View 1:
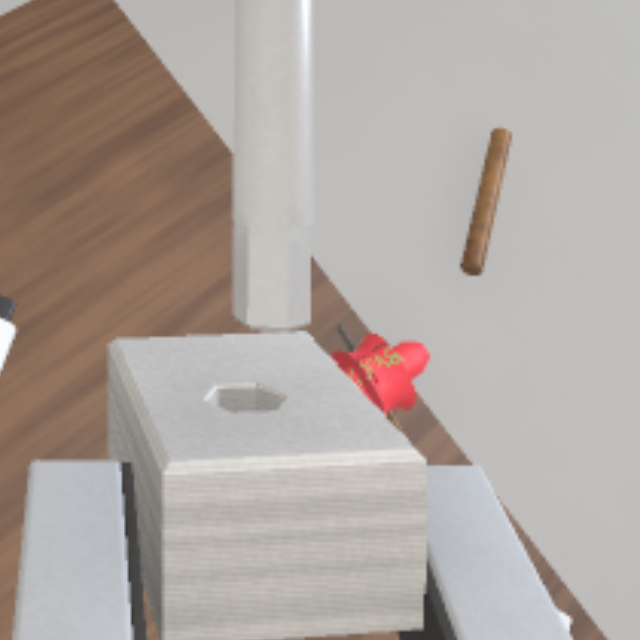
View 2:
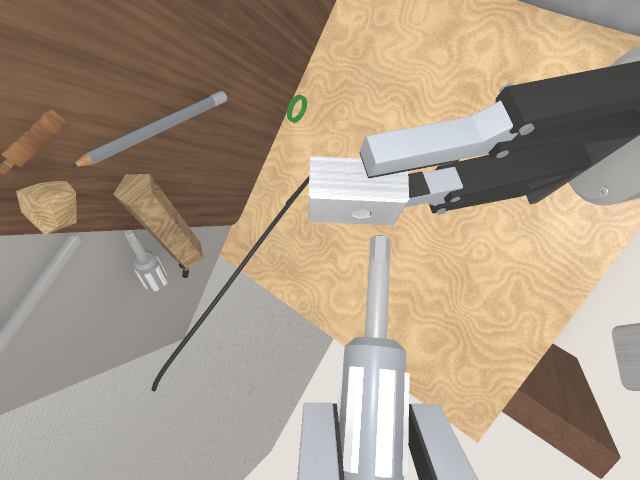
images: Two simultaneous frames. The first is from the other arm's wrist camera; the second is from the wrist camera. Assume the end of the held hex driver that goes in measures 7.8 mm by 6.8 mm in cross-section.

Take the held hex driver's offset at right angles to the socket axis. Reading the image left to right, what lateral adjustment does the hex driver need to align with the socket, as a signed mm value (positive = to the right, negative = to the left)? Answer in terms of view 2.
-7.1 mm
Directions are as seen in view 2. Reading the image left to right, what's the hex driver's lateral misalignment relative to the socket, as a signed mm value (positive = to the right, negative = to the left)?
+7.1 mm
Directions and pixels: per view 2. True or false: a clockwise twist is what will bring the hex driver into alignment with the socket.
False
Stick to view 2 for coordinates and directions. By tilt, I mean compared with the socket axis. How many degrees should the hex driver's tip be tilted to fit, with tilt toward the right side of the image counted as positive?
-3.7°
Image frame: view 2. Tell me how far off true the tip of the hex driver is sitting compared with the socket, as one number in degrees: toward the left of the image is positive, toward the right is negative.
-3.7°
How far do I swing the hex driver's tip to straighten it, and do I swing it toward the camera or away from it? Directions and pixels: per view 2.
2.1°, toward the camera
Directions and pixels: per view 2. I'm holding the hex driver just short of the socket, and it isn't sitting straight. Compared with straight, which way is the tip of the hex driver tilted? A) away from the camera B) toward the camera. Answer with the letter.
A
